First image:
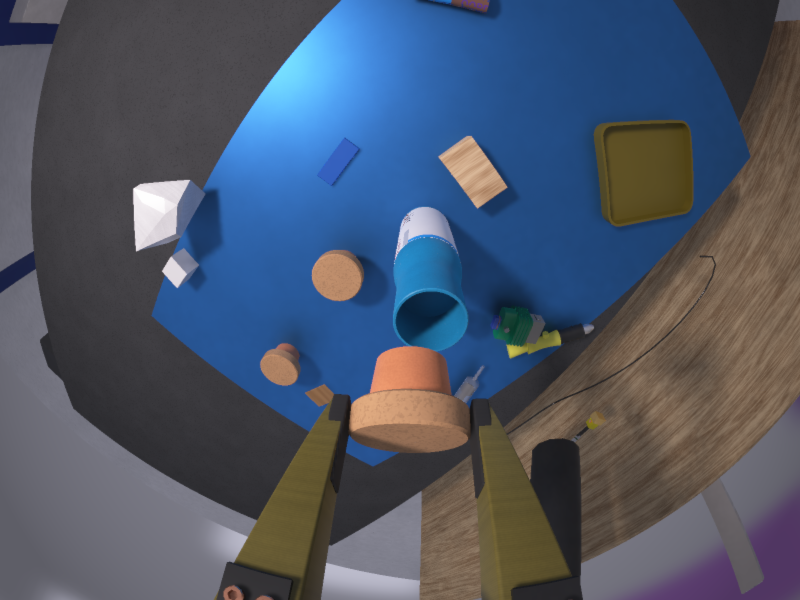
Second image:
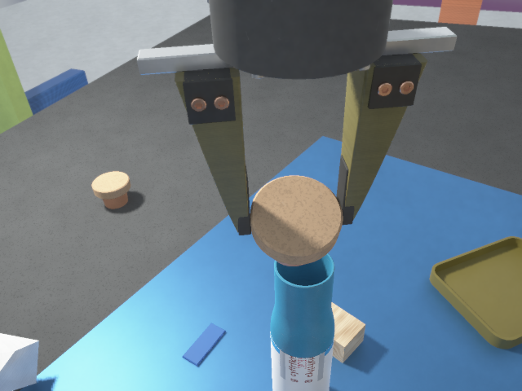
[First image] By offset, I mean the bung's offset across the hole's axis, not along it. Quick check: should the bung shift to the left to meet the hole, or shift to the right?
It should shift to the right.
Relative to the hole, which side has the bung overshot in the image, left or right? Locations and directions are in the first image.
Left
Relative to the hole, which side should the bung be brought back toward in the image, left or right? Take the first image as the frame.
Right
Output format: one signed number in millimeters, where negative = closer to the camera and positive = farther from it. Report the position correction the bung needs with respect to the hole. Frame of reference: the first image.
-4.6
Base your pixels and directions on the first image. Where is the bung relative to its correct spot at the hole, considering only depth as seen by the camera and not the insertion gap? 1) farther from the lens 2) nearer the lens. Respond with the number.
1
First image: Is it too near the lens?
No
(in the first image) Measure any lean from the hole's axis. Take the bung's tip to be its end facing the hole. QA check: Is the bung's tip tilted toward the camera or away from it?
The tip is tilted 22° toward the camera.
